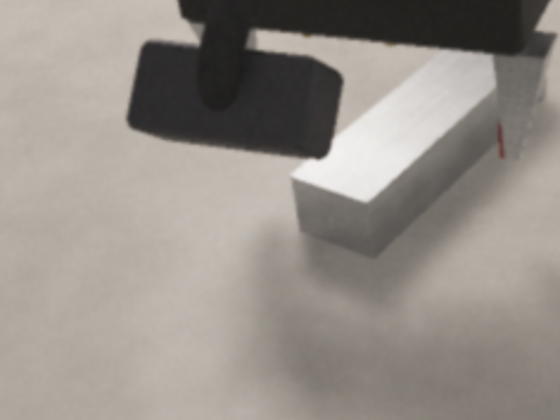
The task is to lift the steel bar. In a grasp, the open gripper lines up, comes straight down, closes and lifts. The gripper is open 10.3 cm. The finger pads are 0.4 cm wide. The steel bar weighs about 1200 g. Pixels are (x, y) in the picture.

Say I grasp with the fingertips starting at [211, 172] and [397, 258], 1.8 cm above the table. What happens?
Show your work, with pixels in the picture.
Way in: clear.
Between the pads: nothing. They close 0.5 cm to the side of it.
Answer: The fingers miss it, and close on air.
